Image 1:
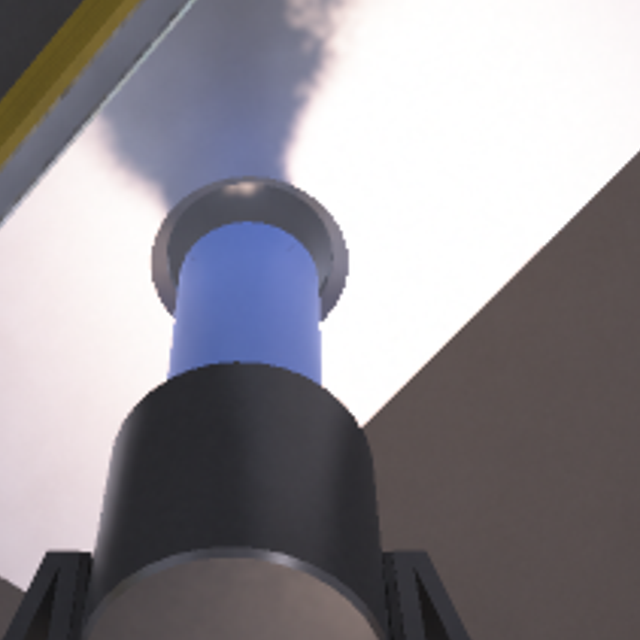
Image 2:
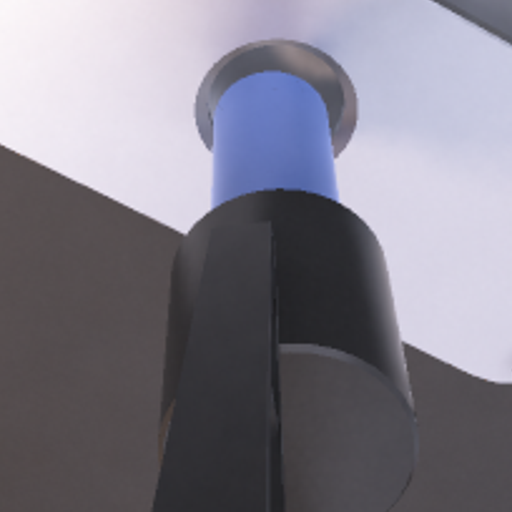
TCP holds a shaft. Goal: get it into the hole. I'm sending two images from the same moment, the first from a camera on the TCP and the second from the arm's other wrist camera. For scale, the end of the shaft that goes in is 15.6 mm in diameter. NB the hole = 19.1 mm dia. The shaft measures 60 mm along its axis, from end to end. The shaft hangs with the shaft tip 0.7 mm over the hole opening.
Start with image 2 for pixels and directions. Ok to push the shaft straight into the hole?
Yes. It's lined up and straight, so push it straight in.
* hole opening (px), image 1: [249, 265]
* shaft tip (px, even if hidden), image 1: [249, 274]
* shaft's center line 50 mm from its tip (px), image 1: [237, 590]
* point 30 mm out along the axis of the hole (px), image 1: [250, 431]
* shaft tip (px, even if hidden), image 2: [270, 114]
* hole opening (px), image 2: [276, 111]
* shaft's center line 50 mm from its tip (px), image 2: [284, 377]
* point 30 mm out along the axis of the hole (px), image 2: [280, 251]
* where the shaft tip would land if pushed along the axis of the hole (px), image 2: [270, 112]
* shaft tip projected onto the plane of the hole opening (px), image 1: [249, 271]
